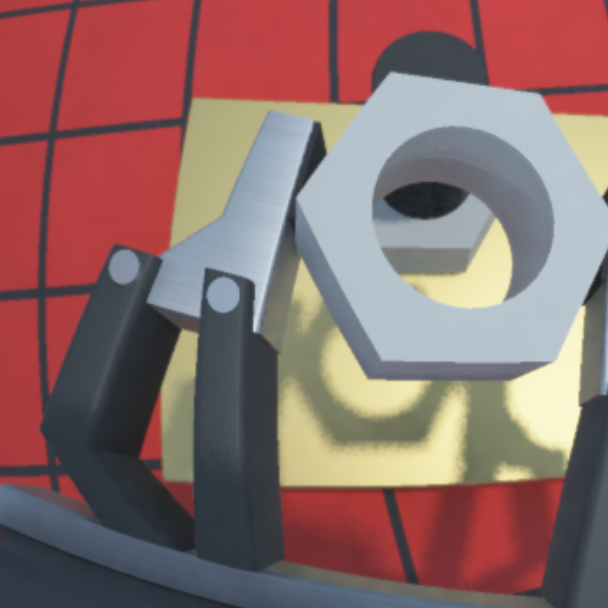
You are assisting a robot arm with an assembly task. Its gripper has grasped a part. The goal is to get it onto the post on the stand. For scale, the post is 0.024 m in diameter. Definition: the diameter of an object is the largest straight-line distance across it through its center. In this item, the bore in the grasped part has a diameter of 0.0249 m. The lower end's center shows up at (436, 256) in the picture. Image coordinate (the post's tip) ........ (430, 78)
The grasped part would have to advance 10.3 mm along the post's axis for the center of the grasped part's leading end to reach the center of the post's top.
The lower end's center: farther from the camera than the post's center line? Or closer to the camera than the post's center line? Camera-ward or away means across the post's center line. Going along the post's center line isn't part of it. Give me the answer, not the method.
Closer

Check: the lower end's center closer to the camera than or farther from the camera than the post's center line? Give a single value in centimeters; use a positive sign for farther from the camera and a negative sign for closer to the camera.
-3.82

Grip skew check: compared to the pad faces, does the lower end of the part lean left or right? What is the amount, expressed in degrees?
10 deg left

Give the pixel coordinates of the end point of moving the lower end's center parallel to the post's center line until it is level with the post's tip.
(434, 275)

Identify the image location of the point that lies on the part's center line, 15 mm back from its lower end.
(456, 226)

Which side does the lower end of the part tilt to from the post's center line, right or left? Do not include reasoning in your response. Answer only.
Left

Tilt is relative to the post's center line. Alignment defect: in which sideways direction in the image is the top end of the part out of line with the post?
Right
